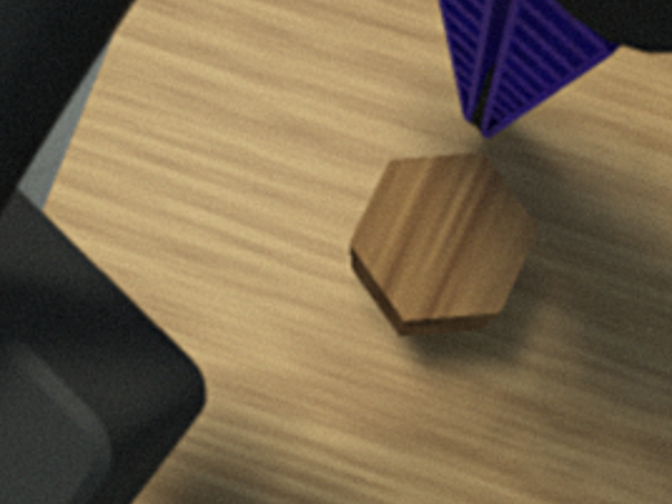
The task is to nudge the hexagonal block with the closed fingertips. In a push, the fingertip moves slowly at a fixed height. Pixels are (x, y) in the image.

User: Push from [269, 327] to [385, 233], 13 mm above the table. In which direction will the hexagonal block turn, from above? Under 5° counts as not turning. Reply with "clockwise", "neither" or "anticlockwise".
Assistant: clockwise
